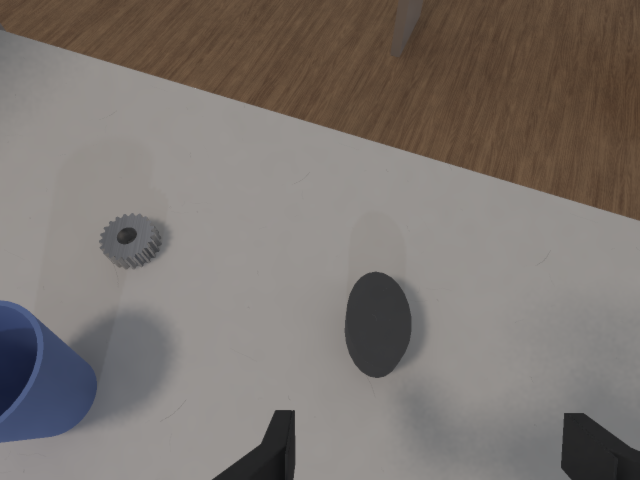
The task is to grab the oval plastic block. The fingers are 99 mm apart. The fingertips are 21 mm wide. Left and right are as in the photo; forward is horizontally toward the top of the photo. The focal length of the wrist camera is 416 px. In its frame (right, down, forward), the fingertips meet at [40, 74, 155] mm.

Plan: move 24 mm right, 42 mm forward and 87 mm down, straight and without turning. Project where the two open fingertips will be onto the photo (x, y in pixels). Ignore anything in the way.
[346, 371] and [511, 373]

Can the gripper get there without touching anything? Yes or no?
Yes

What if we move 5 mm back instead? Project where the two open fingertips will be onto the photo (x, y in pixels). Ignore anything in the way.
[294, 452] and [566, 455]
